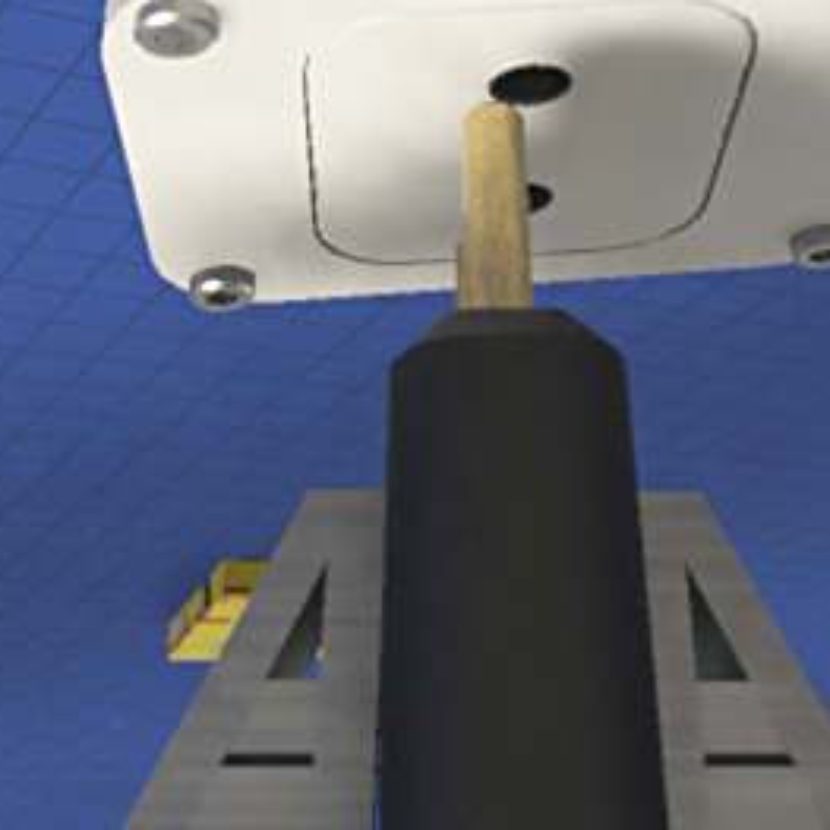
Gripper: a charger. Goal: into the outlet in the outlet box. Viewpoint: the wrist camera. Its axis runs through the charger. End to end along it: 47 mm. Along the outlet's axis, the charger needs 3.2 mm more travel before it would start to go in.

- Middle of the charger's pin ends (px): (487,181)
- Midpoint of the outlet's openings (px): (522,146)
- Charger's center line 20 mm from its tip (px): (496,460)
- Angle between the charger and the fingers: 2°
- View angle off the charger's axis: 61°
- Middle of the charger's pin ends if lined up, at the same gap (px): (526,184)
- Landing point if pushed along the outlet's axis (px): (484,142)
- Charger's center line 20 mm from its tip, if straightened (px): (512,467)
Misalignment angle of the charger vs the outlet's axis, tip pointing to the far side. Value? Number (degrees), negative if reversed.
4
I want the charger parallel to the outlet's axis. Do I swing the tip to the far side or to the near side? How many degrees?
4° to the near side
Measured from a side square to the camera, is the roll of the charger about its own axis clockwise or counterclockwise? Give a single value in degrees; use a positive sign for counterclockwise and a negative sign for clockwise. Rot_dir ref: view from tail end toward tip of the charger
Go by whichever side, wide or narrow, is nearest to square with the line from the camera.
-3
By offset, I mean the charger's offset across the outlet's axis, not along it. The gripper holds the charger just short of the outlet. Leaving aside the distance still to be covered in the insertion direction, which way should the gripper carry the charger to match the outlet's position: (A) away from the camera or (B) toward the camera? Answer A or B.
A
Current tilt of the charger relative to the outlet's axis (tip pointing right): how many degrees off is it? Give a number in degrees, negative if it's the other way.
3
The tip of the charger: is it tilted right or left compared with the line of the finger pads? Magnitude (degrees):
2° left
